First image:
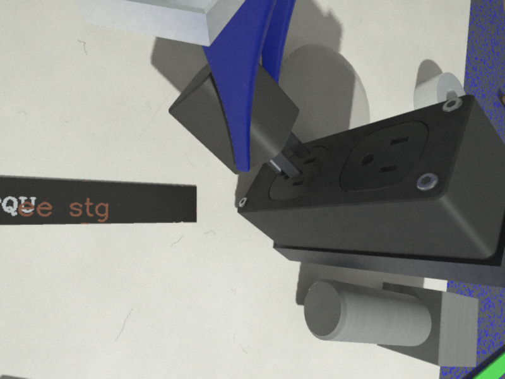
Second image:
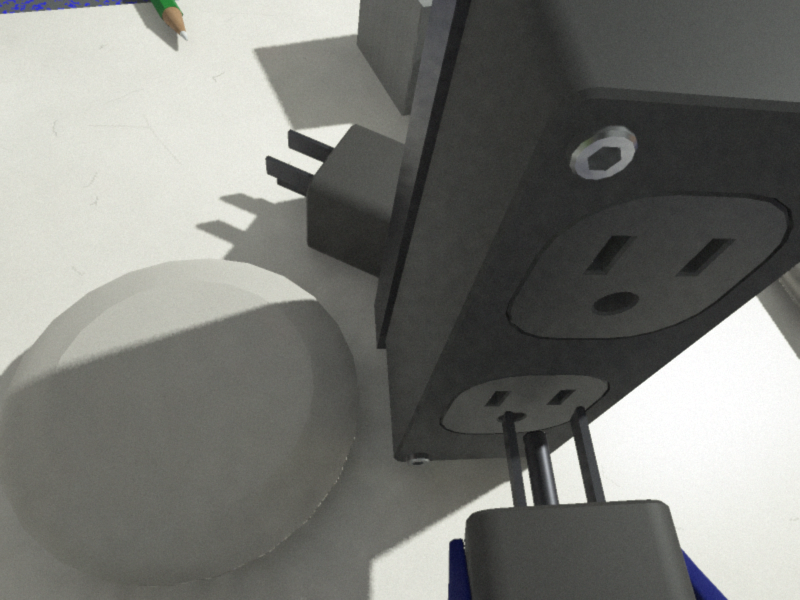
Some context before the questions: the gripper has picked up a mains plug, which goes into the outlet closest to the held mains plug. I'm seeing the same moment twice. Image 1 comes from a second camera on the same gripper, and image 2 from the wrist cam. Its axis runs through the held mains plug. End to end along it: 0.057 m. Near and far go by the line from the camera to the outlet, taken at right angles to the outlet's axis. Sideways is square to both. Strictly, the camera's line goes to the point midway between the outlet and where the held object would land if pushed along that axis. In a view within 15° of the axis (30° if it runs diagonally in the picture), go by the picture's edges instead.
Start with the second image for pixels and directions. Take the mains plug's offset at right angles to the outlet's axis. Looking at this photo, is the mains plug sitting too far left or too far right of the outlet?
It's sitting too far right.

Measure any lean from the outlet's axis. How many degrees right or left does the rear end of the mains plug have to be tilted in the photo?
2° right.

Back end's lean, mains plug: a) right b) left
b

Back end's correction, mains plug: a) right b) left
a

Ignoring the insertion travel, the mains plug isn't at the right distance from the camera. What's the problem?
It's too close to the camera.

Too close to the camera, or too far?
Too close.

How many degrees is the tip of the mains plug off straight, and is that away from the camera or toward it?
2°, away from the camera

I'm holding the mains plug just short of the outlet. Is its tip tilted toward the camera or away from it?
Away from the camera.

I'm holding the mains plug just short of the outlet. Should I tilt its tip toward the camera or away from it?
Toward the camera.

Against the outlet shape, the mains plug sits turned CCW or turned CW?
CCW

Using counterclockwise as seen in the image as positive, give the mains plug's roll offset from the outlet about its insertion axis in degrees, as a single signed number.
13
